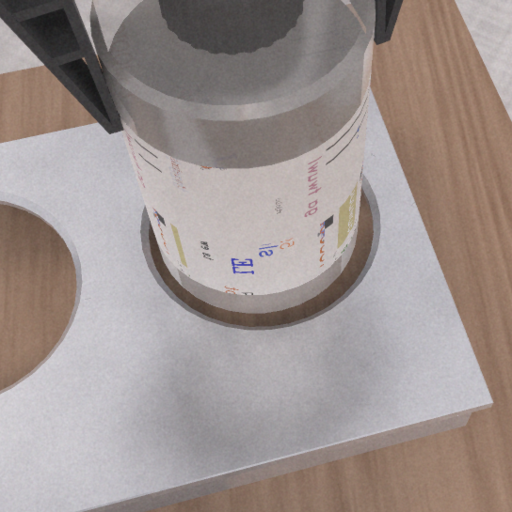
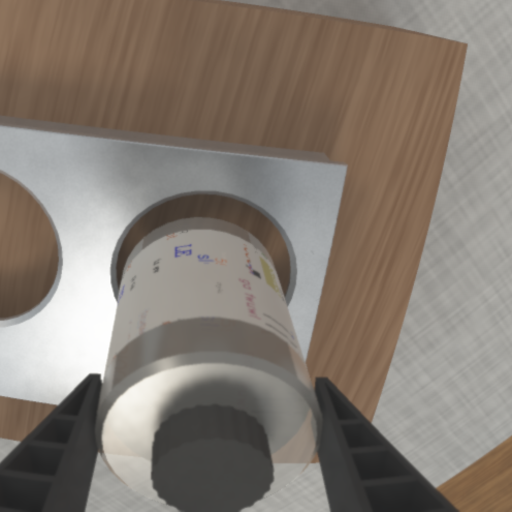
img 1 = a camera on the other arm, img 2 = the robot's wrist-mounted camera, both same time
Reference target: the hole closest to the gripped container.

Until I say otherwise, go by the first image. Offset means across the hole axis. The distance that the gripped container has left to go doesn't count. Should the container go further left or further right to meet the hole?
right

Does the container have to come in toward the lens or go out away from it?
out
